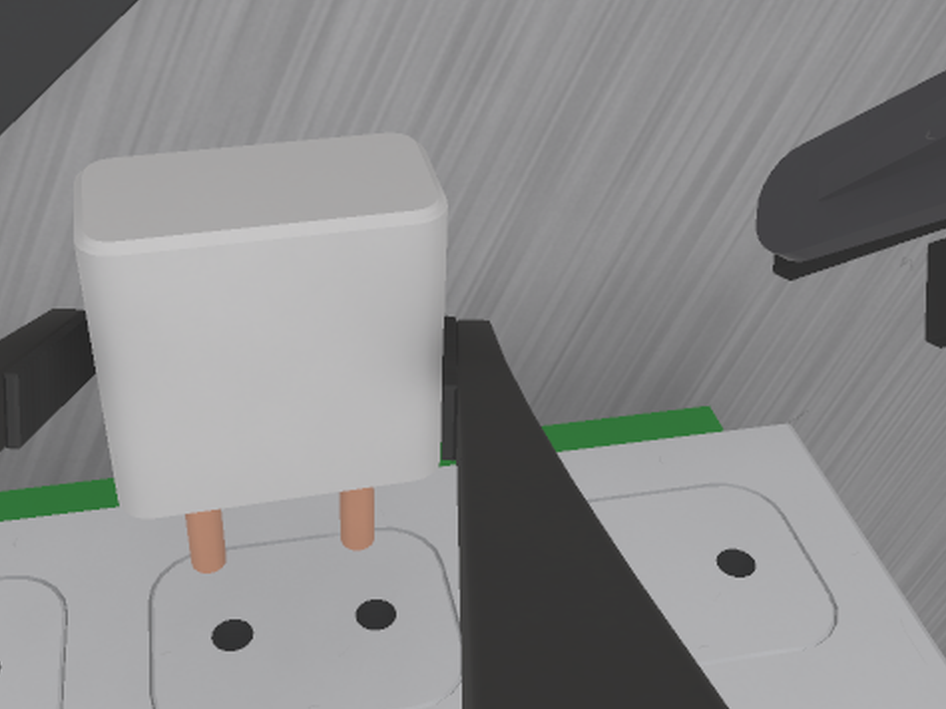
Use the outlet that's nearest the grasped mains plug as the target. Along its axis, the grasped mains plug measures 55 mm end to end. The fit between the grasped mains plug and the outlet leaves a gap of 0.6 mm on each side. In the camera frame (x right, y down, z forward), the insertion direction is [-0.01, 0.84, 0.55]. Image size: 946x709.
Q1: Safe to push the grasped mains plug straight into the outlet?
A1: Not yet. Tilt the grasped mains plug's back end 3 degrees further from the camera, pivoting on its tip. Move the grasped mains plug 2.0 mm to the right and 1.4 mm nearer to the camera. Then push it straight in.

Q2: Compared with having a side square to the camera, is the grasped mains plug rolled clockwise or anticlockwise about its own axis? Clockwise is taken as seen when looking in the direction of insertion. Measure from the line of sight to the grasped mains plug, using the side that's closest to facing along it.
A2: Anticlockwise

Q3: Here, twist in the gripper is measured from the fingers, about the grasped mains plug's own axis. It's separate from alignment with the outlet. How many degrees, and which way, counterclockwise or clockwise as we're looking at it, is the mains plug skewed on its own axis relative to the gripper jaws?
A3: 14 degrees counterclockwise
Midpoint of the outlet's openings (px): (304, 624)
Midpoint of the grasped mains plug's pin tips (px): (284, 551)
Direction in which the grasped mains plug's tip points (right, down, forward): [-0.02, 0.81, 0.58]
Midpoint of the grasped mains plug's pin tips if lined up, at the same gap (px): (300, 557)
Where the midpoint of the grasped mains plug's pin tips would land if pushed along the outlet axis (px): (289, 618)
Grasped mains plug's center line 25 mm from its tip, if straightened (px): (272, 397)
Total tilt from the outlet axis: 3 degrees
